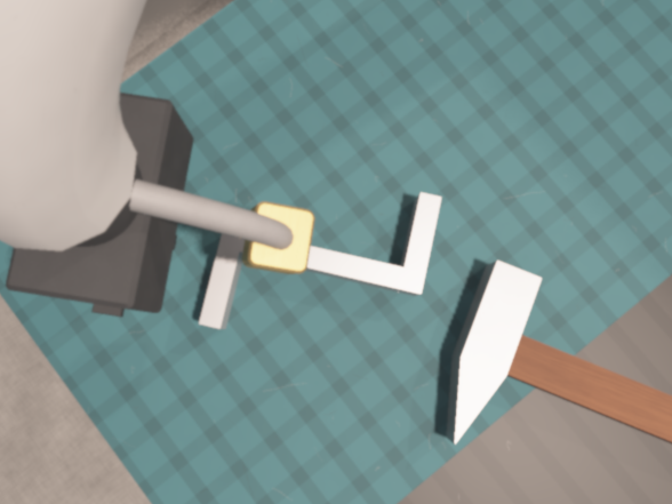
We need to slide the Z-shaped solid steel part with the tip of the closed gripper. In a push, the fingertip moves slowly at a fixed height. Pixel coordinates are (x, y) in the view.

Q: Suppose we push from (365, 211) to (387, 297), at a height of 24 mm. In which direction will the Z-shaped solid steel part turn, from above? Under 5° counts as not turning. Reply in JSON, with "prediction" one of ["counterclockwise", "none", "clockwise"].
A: {"prediction": "clockwise"}
